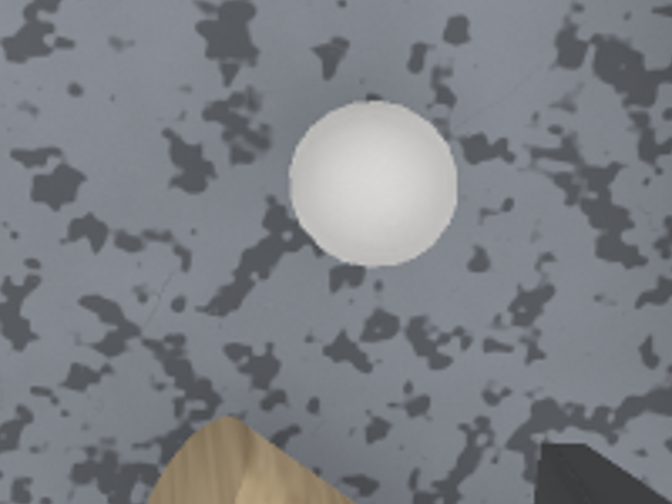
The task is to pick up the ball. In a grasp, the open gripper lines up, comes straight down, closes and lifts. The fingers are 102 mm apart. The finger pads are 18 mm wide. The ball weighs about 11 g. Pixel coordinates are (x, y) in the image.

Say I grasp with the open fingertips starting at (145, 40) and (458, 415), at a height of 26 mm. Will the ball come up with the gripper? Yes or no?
No
